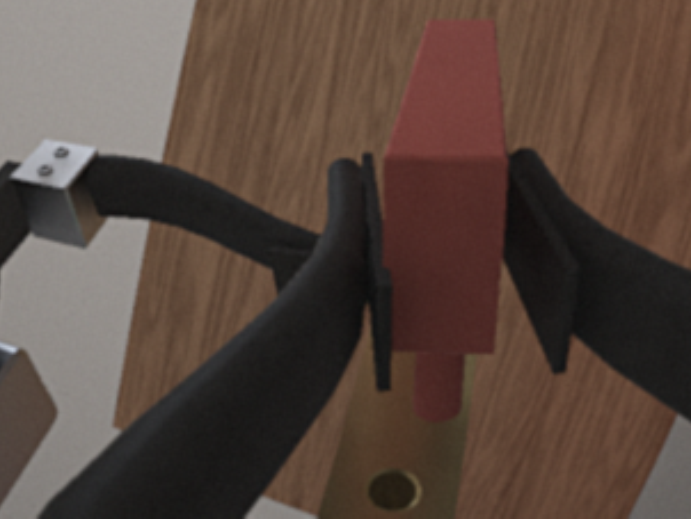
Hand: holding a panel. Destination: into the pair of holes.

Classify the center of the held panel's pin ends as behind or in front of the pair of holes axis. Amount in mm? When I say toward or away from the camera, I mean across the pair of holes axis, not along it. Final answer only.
4 mm behind
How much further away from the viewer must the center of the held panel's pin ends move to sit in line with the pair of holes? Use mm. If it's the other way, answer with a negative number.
-4
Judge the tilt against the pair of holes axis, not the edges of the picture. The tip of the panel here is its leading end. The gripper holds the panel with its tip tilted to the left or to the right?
The tip is tilted to the right.
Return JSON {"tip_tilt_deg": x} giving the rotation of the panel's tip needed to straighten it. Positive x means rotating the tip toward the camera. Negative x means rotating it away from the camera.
{"tip_tilt_deg": -14}
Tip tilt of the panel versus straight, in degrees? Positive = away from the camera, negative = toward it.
-14°
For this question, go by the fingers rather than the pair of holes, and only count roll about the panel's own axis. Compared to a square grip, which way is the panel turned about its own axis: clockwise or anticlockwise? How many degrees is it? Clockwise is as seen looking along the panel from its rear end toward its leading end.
11 degrees clockwise
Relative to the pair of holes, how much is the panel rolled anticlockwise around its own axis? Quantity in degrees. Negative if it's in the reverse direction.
1
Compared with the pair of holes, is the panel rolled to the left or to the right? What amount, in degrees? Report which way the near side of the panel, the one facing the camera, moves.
1 degree right
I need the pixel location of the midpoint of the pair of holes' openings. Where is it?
(418, 367)
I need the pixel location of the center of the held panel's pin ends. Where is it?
(448, 312)
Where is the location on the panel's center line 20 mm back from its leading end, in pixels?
(453, 199)
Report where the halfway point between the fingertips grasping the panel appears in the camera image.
(432, 193)
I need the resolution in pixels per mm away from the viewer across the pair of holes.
4.9
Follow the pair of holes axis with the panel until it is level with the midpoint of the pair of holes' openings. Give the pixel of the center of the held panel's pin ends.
(436, 353)
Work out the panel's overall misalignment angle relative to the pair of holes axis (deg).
17
